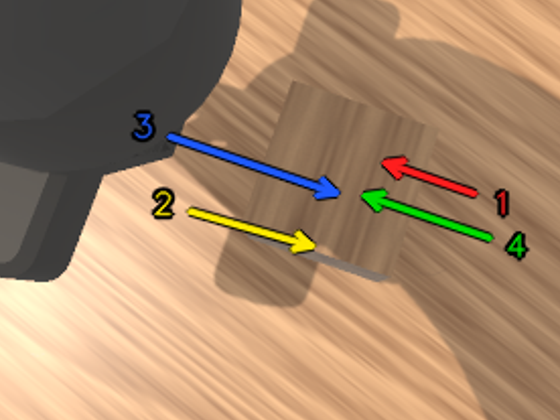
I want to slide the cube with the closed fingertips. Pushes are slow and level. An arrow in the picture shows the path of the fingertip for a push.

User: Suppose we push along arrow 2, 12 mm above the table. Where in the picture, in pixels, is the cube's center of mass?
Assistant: [337, 187]

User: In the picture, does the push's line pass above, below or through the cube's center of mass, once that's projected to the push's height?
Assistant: Below it

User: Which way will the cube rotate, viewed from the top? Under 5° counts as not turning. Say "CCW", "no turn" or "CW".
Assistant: CCW
